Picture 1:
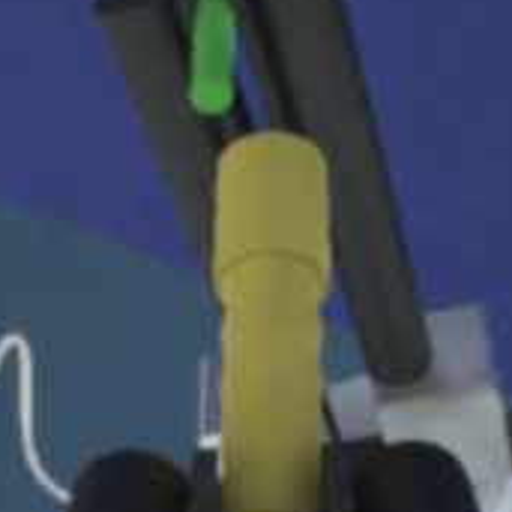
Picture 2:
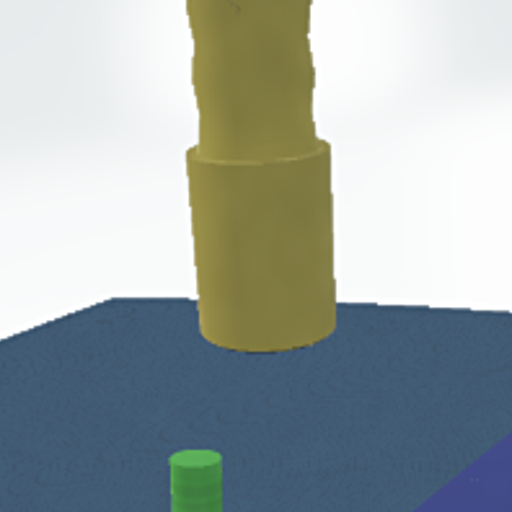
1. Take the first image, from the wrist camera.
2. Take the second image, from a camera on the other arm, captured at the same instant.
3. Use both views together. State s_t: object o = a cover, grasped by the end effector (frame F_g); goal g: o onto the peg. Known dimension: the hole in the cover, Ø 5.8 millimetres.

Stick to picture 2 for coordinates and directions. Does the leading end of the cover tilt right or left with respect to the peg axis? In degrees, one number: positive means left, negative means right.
-3

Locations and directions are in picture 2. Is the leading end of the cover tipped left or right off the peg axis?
right

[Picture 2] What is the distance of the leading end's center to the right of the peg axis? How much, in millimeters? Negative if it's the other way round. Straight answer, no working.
+7.5

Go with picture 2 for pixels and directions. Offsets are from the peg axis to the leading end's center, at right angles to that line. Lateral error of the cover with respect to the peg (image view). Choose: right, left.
Right

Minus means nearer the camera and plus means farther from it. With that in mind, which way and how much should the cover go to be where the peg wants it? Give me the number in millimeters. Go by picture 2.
+2.3 mm

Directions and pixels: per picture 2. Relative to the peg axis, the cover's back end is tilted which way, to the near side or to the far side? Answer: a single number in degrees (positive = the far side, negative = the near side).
-9
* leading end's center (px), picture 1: (272, 167)
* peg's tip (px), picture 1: (211, 96)
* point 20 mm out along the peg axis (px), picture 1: (206, 195)
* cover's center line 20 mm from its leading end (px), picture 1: (271, 301)
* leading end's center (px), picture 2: (268, 327)
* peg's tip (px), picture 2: (195, 457)
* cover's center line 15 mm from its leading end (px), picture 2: (259, 177)
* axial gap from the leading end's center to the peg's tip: 14.2 mm
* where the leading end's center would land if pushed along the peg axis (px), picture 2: (269, 464)
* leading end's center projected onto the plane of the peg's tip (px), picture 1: (271, 99)

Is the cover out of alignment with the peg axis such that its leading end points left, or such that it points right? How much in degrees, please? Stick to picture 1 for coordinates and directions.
1° right
